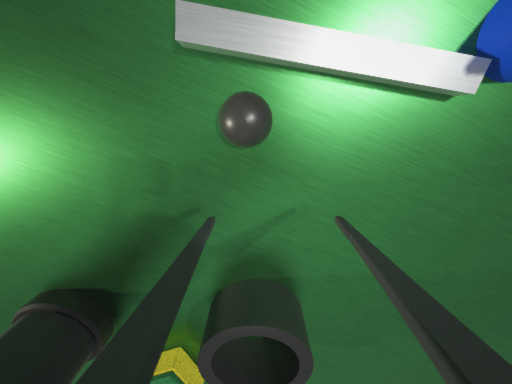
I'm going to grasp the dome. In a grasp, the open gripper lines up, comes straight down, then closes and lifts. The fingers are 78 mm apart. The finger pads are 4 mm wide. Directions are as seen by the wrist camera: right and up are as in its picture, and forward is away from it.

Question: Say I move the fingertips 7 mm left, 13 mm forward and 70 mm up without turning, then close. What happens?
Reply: It's held firmly, and lifts cleanly.

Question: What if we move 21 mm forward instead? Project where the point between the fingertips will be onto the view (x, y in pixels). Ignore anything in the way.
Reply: [272, 215]
